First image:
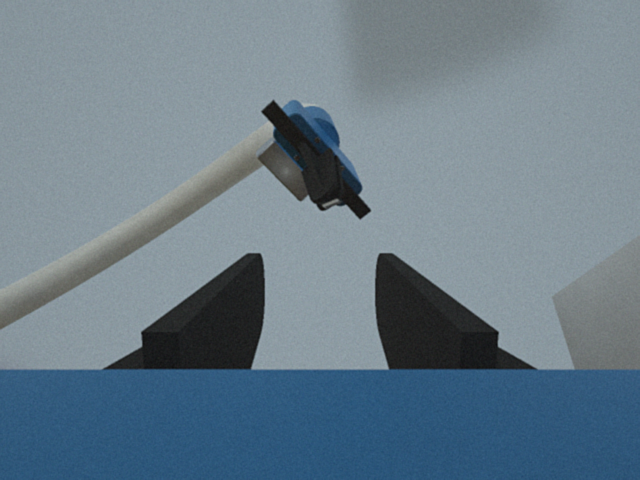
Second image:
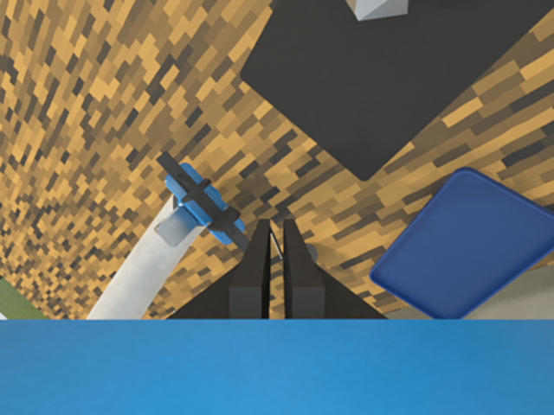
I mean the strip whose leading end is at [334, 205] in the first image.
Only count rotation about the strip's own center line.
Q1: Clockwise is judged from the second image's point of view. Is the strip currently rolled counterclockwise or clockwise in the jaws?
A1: counterclockwise
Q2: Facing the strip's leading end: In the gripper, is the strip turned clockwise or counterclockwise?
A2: clockwise
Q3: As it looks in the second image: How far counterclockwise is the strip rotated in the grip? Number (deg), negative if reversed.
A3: 23
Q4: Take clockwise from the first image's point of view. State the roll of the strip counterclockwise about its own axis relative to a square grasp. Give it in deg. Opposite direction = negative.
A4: -23
